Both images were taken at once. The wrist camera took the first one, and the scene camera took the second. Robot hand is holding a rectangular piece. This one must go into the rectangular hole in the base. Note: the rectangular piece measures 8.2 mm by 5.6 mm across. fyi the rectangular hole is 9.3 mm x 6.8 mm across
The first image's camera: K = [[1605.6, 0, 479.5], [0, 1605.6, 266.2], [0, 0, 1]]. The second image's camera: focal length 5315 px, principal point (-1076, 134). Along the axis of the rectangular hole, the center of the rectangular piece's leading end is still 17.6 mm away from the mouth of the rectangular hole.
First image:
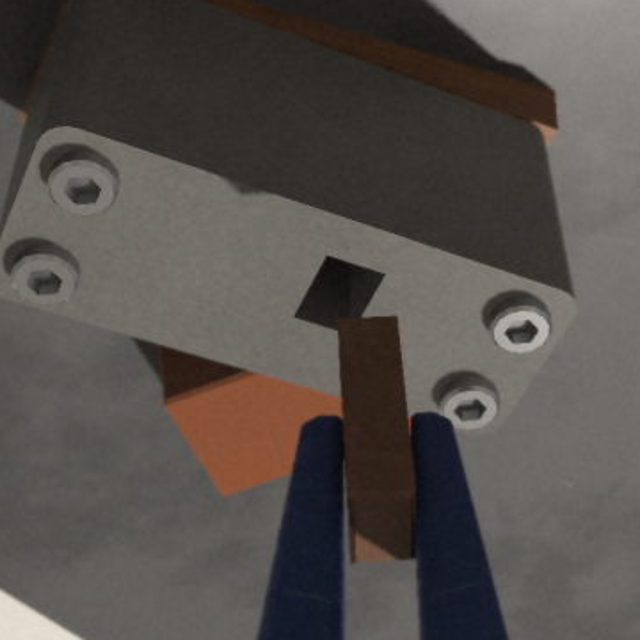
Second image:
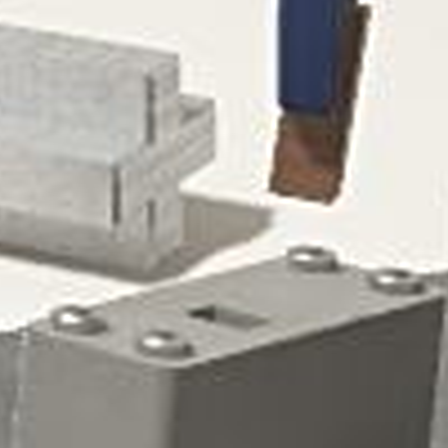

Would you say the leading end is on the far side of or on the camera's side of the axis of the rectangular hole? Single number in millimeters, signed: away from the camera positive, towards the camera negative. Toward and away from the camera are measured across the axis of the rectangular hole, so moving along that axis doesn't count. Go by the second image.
-4

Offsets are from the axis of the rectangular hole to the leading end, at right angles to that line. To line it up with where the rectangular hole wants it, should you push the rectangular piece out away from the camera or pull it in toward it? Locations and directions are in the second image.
Push out

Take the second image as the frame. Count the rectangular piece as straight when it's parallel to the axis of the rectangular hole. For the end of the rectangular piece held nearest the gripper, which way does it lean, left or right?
right

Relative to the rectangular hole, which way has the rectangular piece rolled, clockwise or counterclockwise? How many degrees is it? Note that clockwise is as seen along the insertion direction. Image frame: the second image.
Counterclockwise, 25 deg
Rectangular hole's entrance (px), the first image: (339, 295)
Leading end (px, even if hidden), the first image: (368, 348)
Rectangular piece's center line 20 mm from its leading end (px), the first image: (379, 492)
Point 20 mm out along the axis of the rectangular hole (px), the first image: (341, 428)
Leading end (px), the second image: (303, 195)
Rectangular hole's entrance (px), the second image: (228, 317)
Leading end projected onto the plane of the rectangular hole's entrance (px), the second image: (290, 332)
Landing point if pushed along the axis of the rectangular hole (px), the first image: (364, 234)

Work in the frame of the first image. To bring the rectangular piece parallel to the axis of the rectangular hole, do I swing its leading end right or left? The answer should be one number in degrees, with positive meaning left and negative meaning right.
-2

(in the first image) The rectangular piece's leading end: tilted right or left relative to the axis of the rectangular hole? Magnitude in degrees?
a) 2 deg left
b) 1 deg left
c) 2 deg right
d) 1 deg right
a

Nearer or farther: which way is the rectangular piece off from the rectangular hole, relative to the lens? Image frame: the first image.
Nearer
